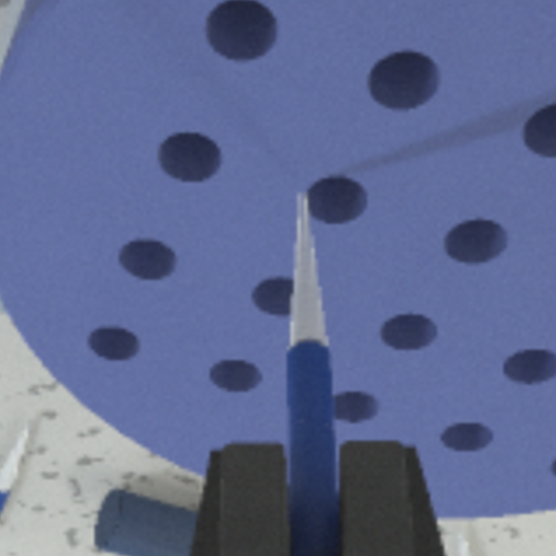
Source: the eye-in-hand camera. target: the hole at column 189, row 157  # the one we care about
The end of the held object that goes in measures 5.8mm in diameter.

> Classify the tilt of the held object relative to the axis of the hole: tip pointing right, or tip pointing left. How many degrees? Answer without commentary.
2° left
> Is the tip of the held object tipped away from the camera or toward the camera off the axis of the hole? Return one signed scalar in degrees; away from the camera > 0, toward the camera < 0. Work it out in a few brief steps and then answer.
Tip at (302, 195)
50 mm back along its center line: (310, 414)
If it were straight, that would be at (297, 429)
The difference has a component of 15.1 px toward the camera
At about 4.19 px/mm, that's 15.1 / 4.19 = 3.6 mm
Its rear end leans asin(3.6 / 50) = 4° that way, so its tip points away from the camera
So: +4
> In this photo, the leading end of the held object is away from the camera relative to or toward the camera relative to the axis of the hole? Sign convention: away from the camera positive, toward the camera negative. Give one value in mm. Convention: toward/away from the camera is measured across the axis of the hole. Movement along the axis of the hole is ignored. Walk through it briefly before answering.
Tip at (302, 195), hole at (189, 157)
Gap along the axis ≈ 2.6 mm
Pushed straight in, it lands at (303, 185)
Its miss has a component of 20.2 px away from the camera
Scale that way ≈ 4.34 px/mm
Offset = 20.2 / 4.34 = 4.7 mm
So: +4.7
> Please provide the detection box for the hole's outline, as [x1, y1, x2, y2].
[157, 132, 221, 182]
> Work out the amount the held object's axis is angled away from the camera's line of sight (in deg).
38
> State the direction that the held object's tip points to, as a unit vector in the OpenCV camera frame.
[0.07, -0.68, 0.73]
